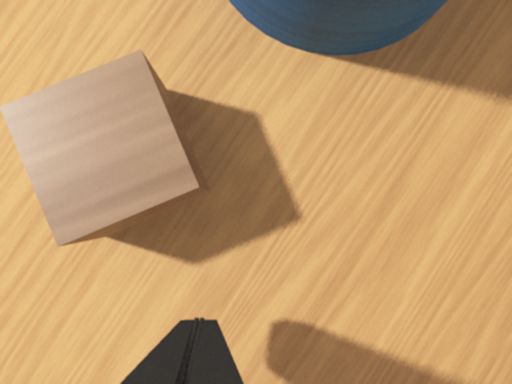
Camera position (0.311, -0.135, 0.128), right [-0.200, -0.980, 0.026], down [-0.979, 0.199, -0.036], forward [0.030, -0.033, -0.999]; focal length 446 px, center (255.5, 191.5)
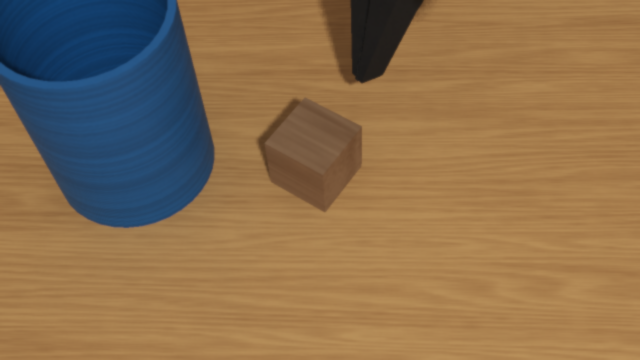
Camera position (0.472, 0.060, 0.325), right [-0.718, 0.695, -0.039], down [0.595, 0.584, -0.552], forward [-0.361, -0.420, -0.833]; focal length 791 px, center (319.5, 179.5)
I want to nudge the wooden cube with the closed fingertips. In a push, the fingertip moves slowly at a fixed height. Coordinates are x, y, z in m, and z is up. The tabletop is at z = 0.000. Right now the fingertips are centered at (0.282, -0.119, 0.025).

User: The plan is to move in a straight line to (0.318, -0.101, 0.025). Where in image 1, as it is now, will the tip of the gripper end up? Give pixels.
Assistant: (93, 205)

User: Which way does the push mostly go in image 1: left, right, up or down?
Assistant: up

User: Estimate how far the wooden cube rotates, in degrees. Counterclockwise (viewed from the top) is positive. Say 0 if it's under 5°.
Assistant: -24
